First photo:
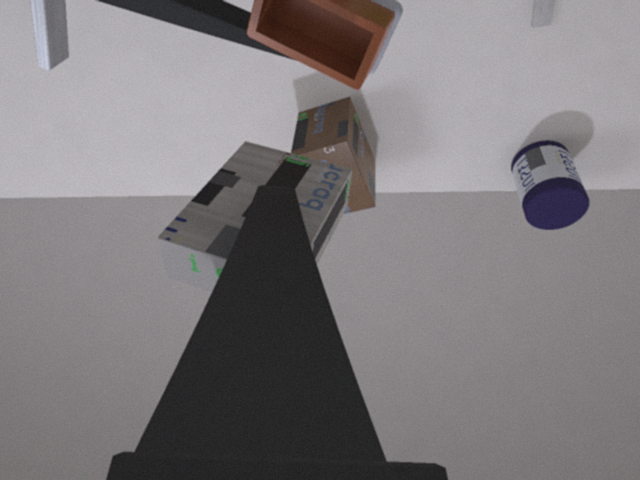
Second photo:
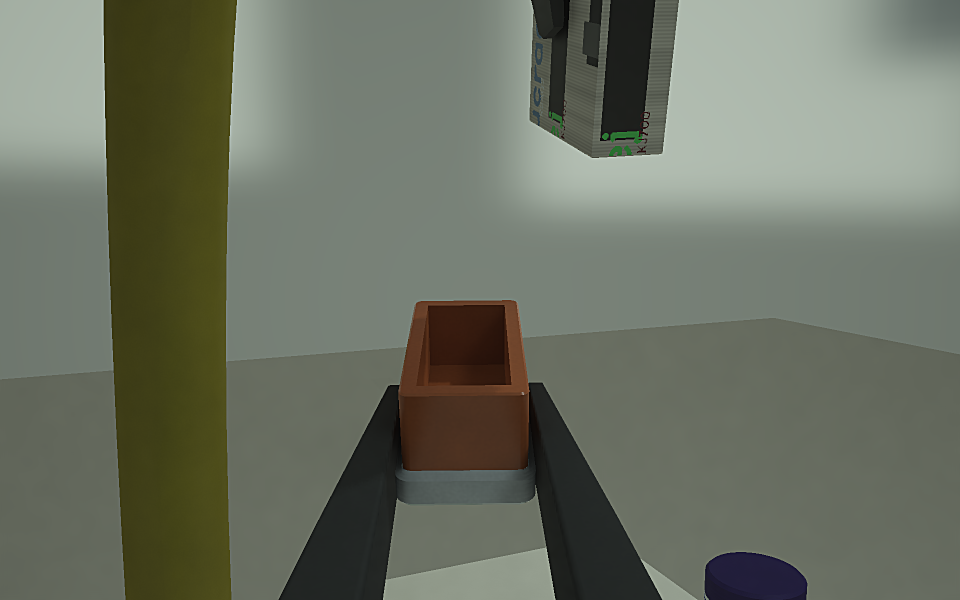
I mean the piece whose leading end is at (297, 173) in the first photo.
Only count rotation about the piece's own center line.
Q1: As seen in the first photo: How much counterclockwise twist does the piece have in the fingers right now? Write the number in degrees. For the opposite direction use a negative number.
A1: +5
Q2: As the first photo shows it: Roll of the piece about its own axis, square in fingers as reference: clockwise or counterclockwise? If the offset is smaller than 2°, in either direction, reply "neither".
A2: Counterclockwise
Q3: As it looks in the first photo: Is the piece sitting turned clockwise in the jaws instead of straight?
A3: No
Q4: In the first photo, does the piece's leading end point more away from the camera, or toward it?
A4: Away
